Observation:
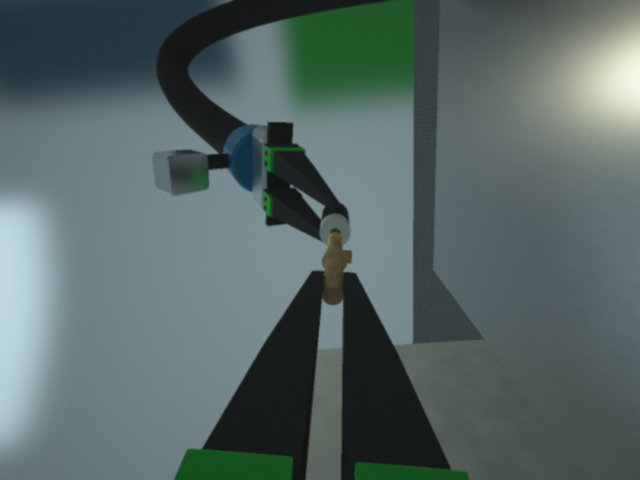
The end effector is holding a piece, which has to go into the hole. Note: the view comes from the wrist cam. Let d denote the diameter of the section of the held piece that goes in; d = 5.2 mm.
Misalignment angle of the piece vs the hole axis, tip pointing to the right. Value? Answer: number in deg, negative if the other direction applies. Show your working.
Tip at (335, 232)
50 mm back along its center line: (333, 282)
If it were straight, that would be at (335, 274)
The difference has a component of 2.4 px to the left
At about 2.58 px/mm, that's 2.4 / 2.58 = 0.9 mm
Its rear end leans asin(0.9 / 50) = 1° that way, so its tip points to the right
Answer: 1
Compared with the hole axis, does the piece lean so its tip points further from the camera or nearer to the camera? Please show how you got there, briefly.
Tip at (335, 232)
50 mm back along its center line: (333, 282)
If it were straight, that would be at (335, 274)
The difference has a component of 8.7 px further from the camera
At about 2.33 px/mm, that's 8.7 / 2.33 = 3.7 mm
Its rear end leans asin(3.7 / 50) = 4° that way, so its tip points nearer to the camera
Answer: Nearer
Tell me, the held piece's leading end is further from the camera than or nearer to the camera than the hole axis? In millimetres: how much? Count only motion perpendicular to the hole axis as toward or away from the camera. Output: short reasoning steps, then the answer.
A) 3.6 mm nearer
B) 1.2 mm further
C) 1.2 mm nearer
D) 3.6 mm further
Tip at (335, 232), hole at (335, 232)
Gap along the axis ≈ 10.6 mm
Pushed straight in, it lands at (335, 226)
Its miss has a component of 6.1 px nearer to the camera
Scale that way ≈ 1.7 px/mm
Offset = 6.1 / 1.7 = 3.6 mm
Answer: A
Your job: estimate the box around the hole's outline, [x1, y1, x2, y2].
[329, 227, 340, 237]
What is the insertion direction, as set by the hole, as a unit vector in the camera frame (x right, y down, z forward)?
[0.05, -0.34, 0.94]
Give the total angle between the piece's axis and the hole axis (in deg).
4 deg
